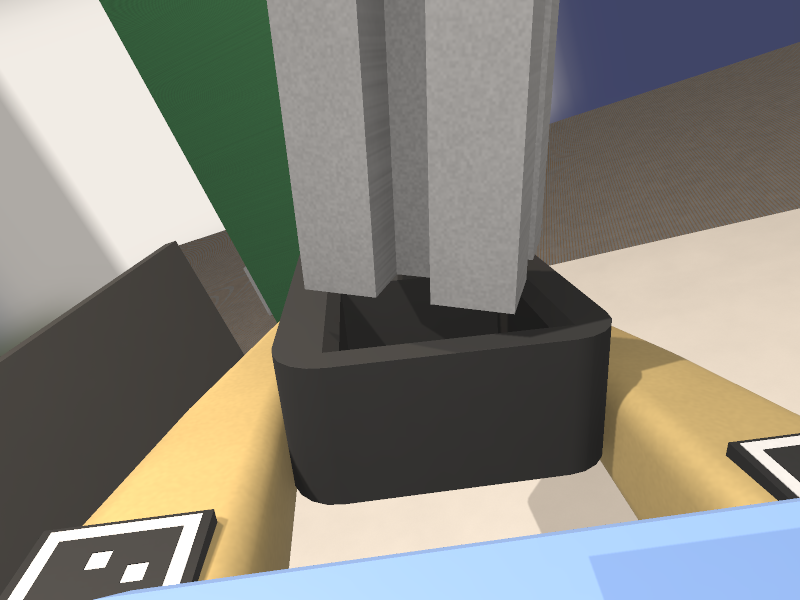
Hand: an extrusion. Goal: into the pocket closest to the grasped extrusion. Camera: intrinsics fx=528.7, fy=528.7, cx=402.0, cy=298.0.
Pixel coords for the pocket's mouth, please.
(431, 295)

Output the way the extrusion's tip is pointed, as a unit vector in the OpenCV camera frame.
[0.04, 0.90, 0.44]

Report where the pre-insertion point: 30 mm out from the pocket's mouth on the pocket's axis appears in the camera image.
(419, 100)

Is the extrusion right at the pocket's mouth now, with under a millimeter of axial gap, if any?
No

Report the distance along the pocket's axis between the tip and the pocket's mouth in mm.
6.0 mm

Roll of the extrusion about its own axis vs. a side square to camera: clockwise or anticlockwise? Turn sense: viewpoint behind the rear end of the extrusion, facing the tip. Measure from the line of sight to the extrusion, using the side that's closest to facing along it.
Clockwise

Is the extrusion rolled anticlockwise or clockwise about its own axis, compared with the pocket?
Clockwise

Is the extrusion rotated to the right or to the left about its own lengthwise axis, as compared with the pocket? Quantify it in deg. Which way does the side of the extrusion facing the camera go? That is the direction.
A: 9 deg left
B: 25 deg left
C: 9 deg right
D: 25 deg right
B

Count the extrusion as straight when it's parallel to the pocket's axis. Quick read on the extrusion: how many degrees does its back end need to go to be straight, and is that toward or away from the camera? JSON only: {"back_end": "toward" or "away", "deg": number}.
{"back_end": "away", "deg": 5}

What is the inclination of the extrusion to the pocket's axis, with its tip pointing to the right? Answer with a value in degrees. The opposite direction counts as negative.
-2

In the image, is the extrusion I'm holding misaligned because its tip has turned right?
No

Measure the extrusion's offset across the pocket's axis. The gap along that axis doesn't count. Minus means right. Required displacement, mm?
0.8 mm
